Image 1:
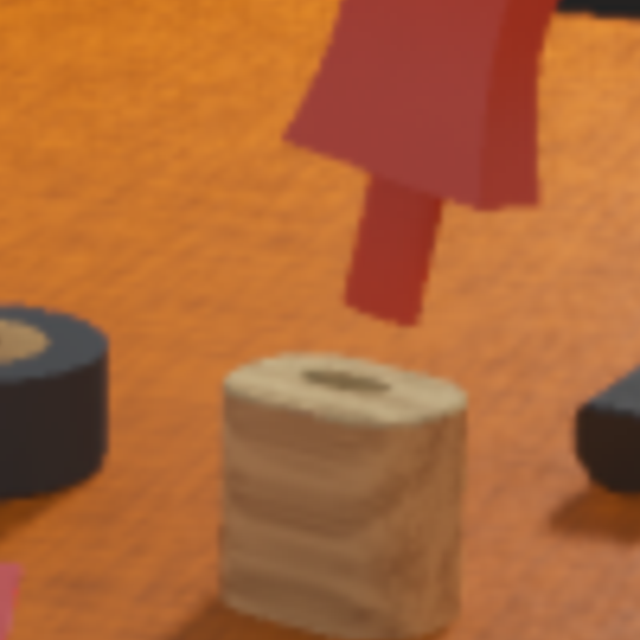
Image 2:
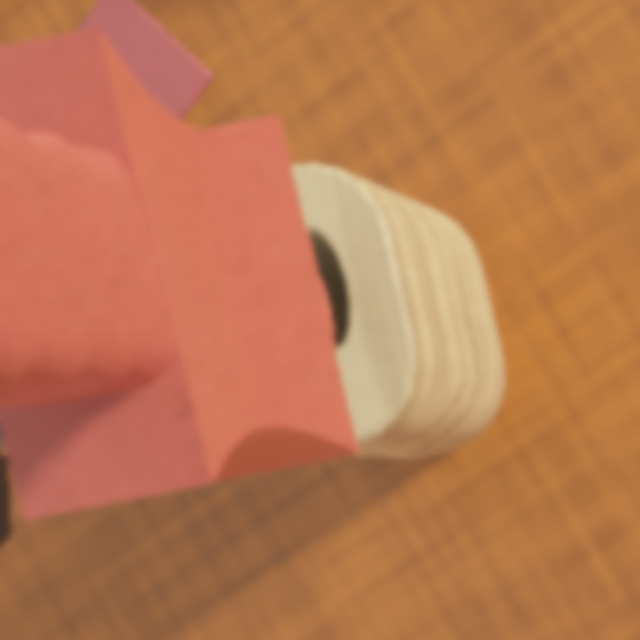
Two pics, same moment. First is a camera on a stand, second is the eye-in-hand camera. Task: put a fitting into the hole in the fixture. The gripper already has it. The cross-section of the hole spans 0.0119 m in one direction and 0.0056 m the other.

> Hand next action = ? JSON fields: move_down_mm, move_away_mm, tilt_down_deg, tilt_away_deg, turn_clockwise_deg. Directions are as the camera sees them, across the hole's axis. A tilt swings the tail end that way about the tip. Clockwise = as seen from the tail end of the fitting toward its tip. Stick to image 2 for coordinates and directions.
{"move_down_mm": -1.9, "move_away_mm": 3.2, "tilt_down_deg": -2, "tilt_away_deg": 11, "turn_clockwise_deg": -2}
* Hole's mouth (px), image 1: (344, 380)
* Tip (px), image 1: (379, 314)
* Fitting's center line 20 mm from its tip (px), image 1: (415, 145)
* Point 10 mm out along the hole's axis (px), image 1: (346, 296)
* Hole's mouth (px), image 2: (319, 289)
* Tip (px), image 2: (307, 307)
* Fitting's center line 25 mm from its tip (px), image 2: (214, 297)
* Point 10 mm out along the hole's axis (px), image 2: (270, 277)
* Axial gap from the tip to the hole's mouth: 0.8 cm
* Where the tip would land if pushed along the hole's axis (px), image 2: (345, 316)
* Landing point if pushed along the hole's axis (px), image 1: (377, 382)
